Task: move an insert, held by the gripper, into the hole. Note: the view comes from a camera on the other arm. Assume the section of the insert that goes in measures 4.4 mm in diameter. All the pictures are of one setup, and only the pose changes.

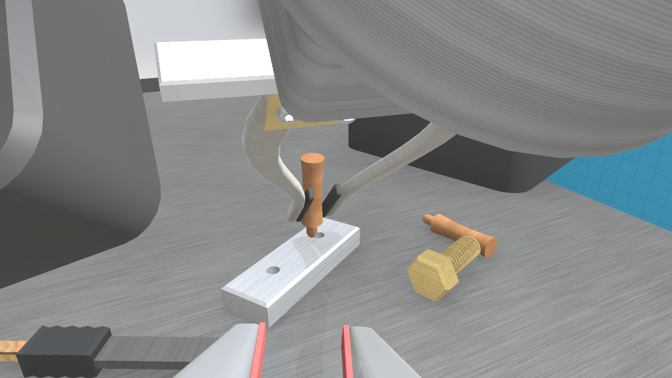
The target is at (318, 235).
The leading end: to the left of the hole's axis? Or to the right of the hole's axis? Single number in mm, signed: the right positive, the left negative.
-2.8
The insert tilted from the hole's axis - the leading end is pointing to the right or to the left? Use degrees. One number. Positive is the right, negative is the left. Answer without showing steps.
-2
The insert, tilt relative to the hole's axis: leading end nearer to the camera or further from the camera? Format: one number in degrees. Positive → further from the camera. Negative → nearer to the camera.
6

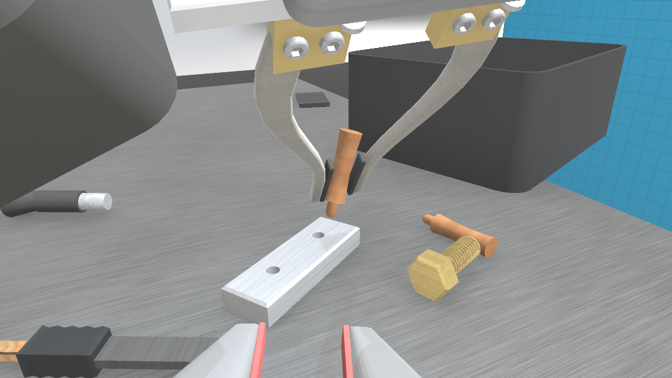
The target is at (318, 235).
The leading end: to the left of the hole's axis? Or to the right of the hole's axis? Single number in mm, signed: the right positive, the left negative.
4.9
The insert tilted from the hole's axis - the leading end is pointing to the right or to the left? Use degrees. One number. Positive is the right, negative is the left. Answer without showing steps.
-14
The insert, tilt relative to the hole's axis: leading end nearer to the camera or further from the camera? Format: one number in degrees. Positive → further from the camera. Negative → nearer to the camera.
-7

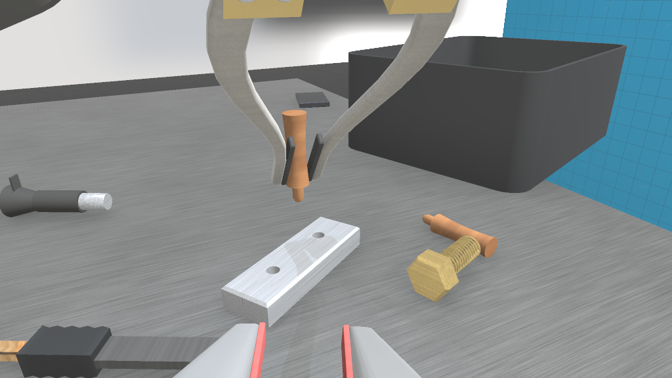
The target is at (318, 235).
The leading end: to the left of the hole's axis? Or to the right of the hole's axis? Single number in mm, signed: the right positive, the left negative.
-7.5
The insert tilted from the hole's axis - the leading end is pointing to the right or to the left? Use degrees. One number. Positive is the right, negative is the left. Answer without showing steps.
0
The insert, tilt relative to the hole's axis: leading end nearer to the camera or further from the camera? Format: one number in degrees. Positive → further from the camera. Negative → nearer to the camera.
0

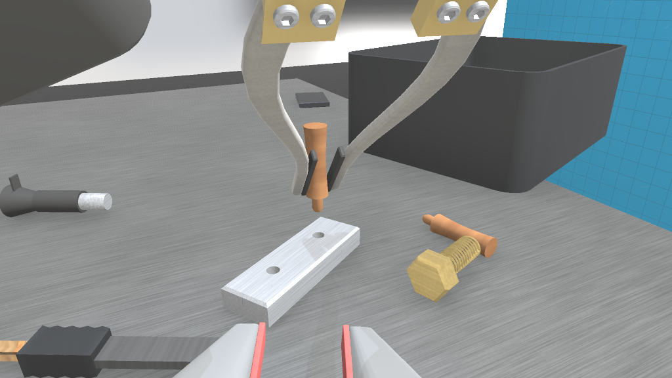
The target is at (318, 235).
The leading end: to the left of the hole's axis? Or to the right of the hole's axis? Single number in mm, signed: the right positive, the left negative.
0.0
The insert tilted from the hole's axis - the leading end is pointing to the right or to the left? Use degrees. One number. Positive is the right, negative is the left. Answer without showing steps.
0
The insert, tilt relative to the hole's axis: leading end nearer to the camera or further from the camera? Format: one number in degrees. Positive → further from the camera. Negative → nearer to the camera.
0

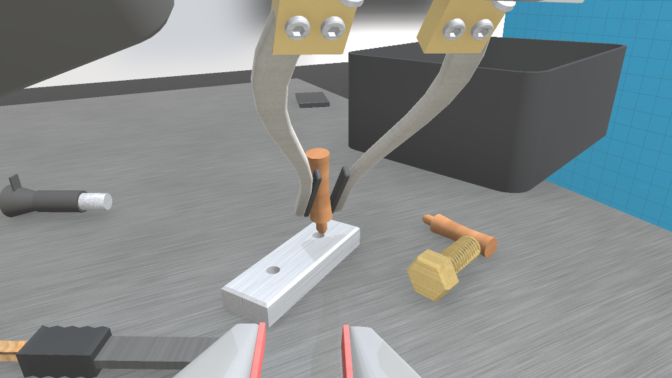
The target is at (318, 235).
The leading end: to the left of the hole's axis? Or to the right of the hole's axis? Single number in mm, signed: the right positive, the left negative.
1.5
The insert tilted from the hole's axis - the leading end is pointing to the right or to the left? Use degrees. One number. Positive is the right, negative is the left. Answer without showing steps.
2
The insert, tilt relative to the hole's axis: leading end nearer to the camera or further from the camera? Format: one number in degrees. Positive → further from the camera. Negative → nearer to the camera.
7

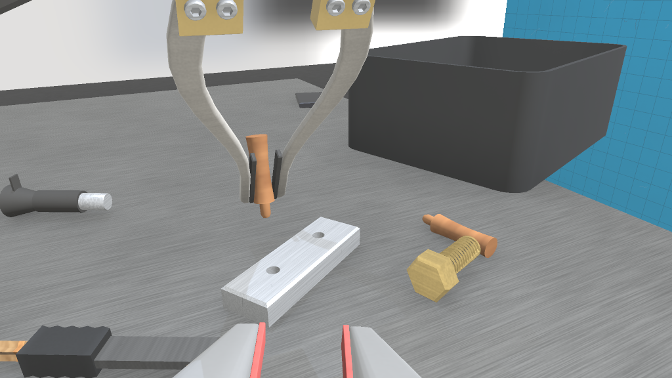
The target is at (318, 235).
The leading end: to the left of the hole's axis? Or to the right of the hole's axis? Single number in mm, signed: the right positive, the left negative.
-21.7
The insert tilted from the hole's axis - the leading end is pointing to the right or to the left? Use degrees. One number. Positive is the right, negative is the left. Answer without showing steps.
3
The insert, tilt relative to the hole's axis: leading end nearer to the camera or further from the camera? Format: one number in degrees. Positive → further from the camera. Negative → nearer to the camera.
-10

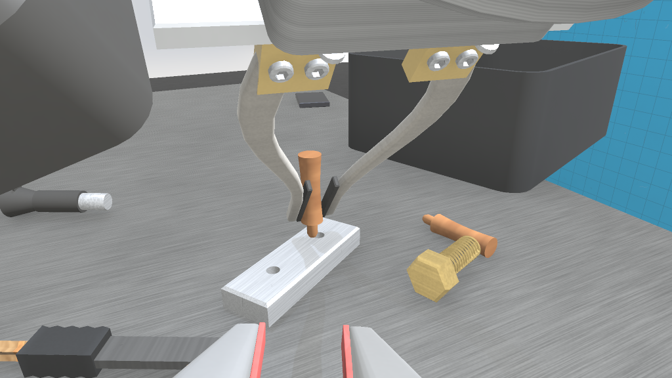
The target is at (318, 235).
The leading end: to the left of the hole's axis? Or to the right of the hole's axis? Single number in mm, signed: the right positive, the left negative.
-2.5
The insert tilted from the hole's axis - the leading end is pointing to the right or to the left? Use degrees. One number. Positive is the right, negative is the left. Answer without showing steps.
0
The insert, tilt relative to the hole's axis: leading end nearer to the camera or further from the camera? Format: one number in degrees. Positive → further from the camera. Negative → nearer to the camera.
0

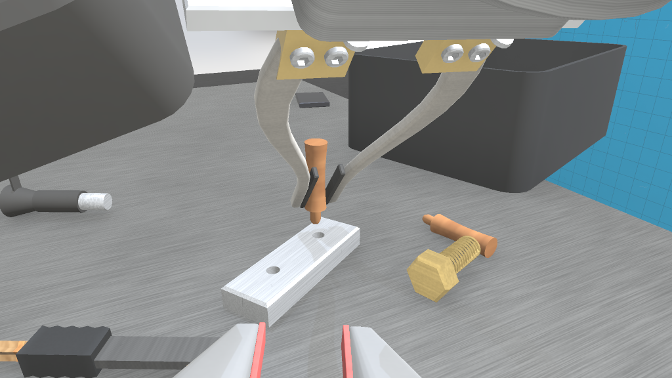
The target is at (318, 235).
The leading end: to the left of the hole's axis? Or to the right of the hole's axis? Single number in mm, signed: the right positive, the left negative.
-1.1
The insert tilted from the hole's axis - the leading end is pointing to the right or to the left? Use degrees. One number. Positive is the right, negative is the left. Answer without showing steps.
-2
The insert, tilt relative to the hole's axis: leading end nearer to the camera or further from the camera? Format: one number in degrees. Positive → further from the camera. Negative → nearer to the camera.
1
